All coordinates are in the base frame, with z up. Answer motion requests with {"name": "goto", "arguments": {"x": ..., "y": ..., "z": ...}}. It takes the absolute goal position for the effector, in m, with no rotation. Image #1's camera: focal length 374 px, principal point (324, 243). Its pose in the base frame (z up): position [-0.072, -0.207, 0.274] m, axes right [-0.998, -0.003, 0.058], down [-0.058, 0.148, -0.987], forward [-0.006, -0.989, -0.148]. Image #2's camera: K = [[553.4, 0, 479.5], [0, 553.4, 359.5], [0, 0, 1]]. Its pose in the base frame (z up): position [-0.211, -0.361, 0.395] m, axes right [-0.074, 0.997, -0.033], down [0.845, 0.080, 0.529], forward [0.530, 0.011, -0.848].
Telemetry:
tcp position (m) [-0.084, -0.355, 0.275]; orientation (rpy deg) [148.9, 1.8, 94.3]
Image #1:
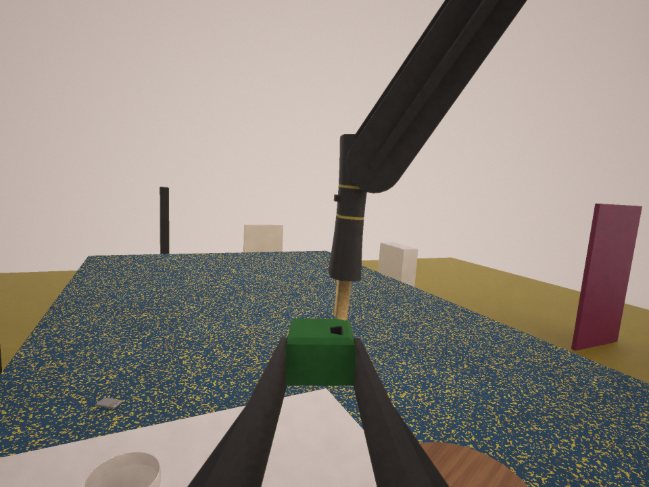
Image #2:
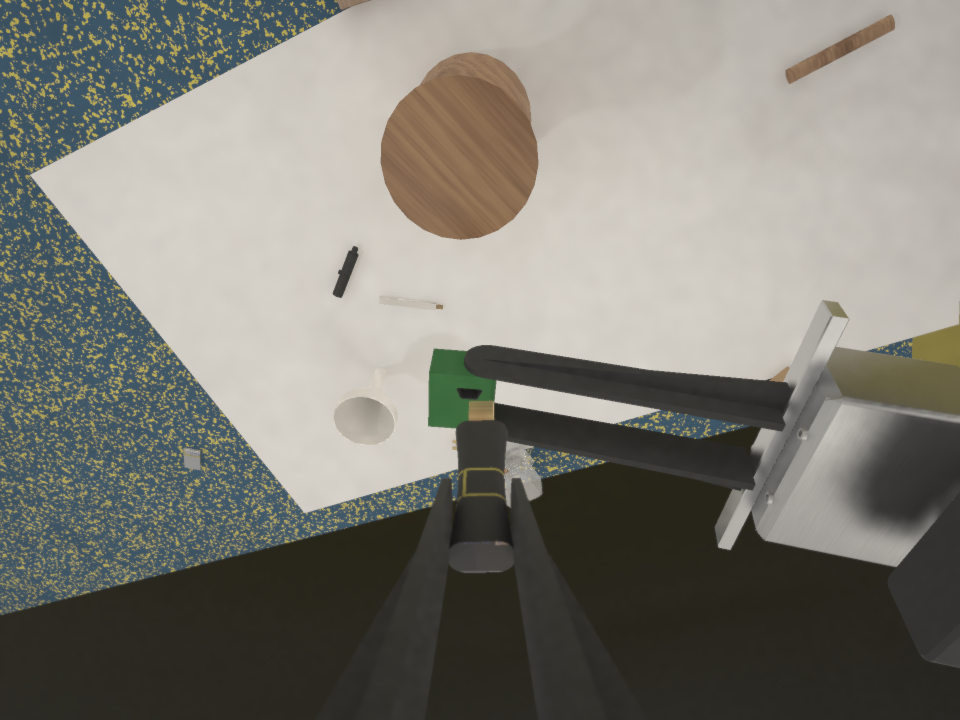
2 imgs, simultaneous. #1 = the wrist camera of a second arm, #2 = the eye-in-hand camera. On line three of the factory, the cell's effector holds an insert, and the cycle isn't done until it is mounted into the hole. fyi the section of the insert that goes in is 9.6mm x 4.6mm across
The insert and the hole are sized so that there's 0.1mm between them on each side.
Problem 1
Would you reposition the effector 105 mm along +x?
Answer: {"name": "goto", "arguments": {"x": 0.021, "y": -0.355, "z": 0.275}}

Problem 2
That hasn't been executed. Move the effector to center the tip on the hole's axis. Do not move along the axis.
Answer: {"name": "goto", "arguments": {"x": -0.083, "y": -0.360, "z": 0.275}}
